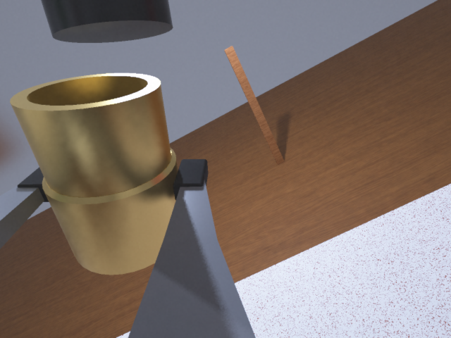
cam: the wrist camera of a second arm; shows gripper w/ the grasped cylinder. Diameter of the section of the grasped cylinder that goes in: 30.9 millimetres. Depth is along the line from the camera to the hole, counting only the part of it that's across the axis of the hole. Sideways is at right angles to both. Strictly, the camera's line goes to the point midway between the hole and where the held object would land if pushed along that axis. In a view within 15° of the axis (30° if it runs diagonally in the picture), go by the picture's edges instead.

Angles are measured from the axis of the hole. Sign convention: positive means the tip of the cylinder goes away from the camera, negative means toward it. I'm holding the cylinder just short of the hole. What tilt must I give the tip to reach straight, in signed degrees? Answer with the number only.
13
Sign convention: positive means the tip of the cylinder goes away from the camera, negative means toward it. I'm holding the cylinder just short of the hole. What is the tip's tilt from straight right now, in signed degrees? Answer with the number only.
-13
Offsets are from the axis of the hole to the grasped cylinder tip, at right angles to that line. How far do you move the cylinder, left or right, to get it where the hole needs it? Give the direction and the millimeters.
9.9 mm left
